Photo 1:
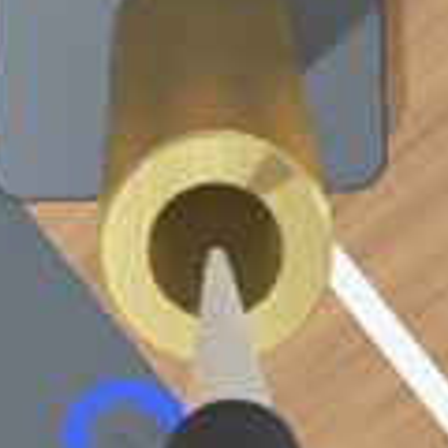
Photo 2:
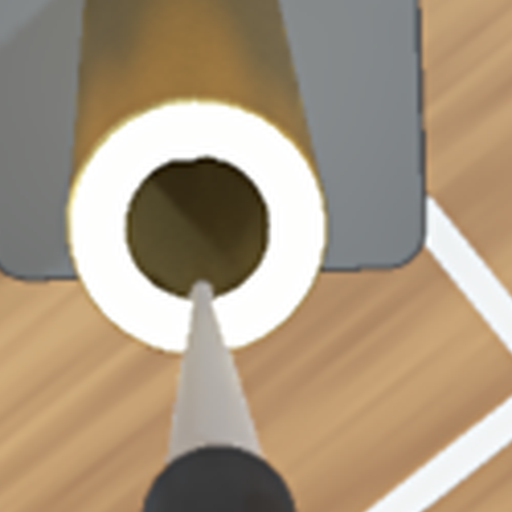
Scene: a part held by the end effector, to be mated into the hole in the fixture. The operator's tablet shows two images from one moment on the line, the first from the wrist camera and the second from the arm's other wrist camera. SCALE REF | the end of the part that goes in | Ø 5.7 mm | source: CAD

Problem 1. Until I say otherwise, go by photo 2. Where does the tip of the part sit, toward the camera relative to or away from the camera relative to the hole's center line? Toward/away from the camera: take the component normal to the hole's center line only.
Away
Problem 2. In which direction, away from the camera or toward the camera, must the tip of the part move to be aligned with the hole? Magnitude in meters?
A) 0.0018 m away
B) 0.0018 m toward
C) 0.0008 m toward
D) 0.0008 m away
B
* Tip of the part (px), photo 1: [217, 256]
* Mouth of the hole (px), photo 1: [215, 250]
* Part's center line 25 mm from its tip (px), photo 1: [227, 400]
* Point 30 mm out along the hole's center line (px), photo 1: [228, 419]
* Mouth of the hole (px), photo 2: [197, 227]
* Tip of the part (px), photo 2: [201, 291]
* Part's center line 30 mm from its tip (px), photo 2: [216, 485]
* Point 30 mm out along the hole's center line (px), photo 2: [210, 399]
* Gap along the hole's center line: 0.0069 m
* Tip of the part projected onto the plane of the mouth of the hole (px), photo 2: [198, 256]
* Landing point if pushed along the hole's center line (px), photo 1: [214, 224]
